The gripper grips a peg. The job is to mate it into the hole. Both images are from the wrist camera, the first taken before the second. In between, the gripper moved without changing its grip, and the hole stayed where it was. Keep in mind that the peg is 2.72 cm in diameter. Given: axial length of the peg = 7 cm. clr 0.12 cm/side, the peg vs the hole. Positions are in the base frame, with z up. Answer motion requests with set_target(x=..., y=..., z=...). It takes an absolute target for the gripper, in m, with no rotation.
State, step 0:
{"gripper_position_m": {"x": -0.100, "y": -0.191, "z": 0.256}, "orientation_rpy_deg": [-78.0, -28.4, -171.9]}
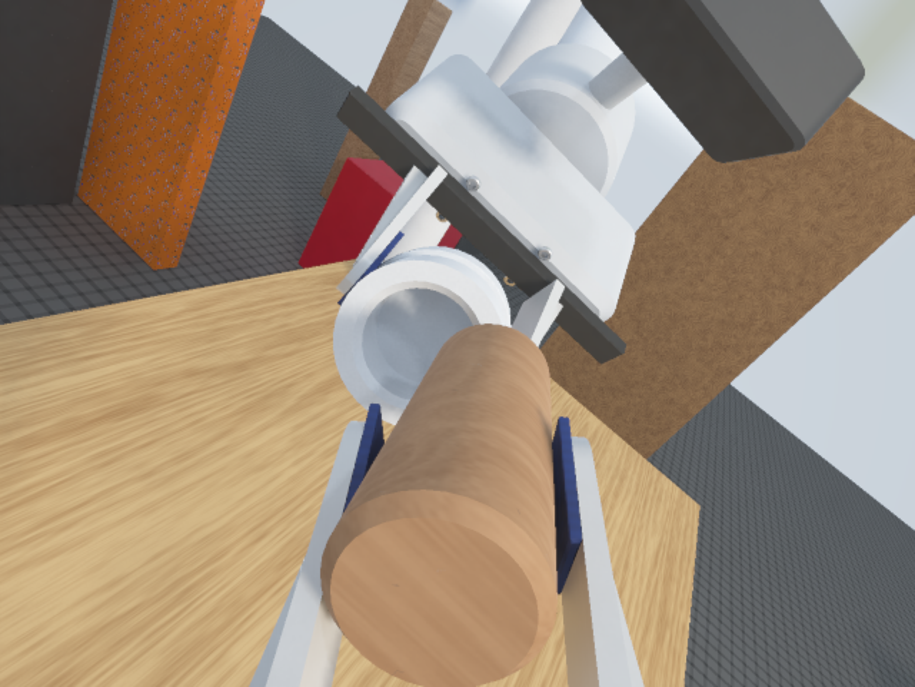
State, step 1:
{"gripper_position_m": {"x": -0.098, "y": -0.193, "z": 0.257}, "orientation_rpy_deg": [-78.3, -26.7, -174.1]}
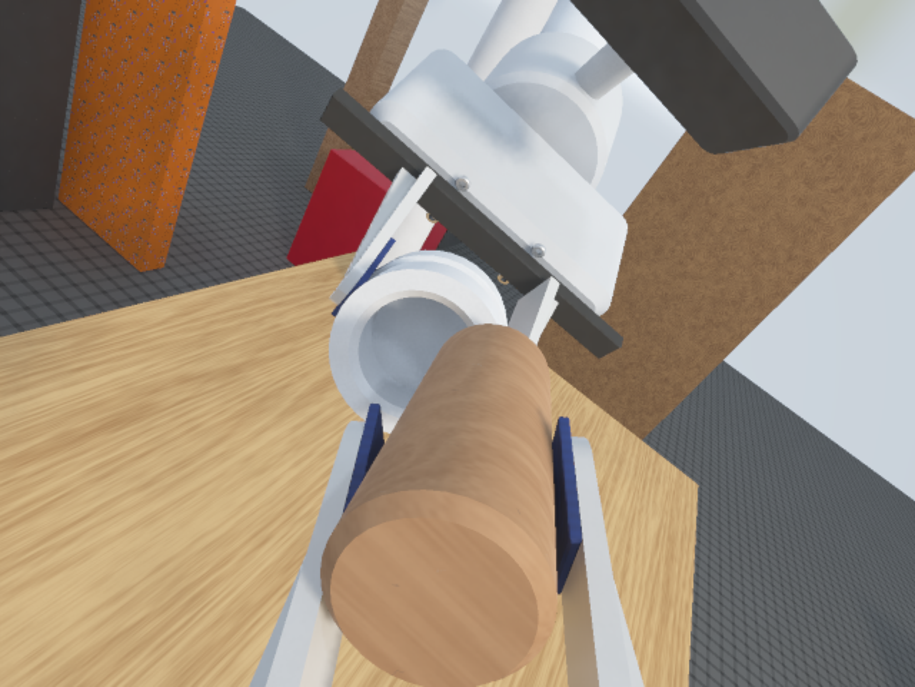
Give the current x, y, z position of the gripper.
{"x": -0.098, "y": -0.193, "z": 0.257}
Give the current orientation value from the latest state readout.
[-78.3, -26.7, -174.1]
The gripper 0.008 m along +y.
set_target(x=-0.098, y=-0.185, z=0.257)
